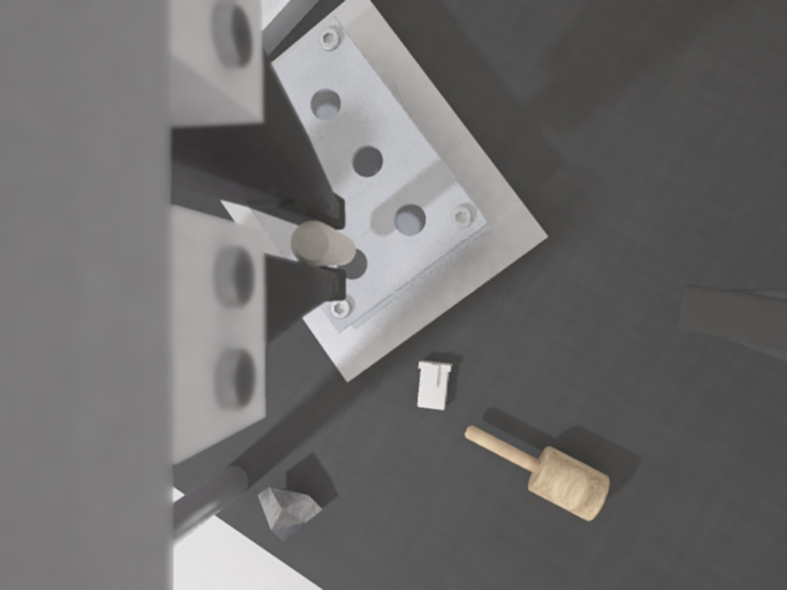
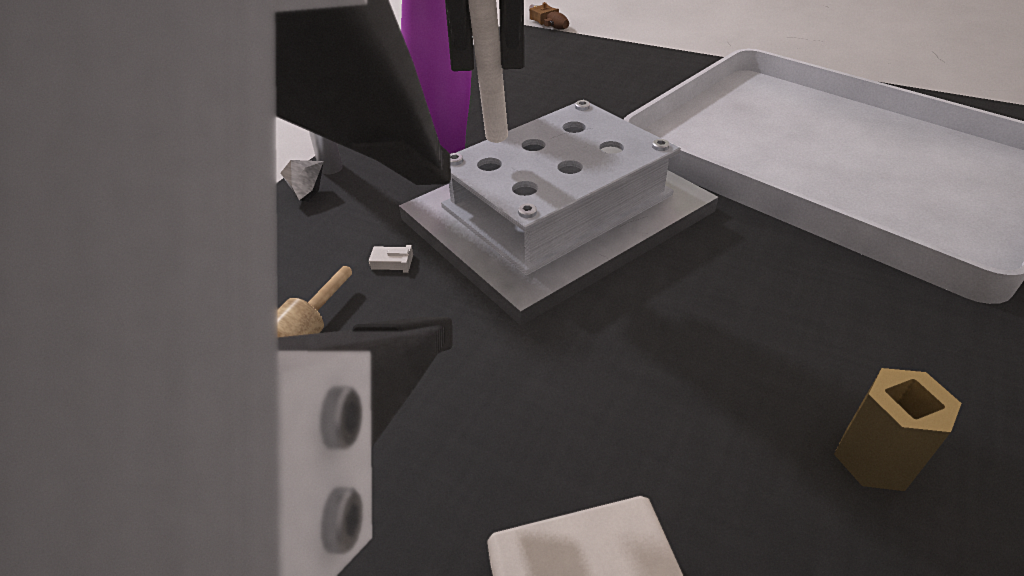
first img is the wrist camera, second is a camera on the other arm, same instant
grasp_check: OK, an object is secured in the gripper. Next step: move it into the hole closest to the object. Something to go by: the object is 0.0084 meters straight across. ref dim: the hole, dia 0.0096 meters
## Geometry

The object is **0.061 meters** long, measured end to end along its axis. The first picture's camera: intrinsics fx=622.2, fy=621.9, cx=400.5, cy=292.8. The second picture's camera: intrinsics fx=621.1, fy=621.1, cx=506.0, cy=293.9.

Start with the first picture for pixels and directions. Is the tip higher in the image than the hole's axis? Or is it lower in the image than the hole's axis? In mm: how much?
higher, 3.5 mm
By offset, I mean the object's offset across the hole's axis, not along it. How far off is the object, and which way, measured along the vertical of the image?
3.5 mm toward the top
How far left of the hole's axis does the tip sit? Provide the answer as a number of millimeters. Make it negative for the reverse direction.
0.3
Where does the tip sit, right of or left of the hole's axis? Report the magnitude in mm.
left, 0.3 mm
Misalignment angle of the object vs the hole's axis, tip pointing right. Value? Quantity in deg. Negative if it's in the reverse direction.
-11
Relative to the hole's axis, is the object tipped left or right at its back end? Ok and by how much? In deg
right, 11°
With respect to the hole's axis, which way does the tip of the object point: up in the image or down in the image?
up
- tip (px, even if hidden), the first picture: x=341, y=249
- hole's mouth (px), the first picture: x=352, y=263
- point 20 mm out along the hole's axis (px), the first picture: x=333, y=261
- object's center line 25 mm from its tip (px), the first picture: x=332, y=247
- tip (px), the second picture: x=497, y=137
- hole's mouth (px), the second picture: x=489, y=164
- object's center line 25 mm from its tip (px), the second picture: x=490, y=78
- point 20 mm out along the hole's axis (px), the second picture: x=486, y=115
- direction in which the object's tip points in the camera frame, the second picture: [0.07, 0.59, 0.80]
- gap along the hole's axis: 11.0 mm
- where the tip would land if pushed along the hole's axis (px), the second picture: x=498, y=163
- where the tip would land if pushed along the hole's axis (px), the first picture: x=351, y=252
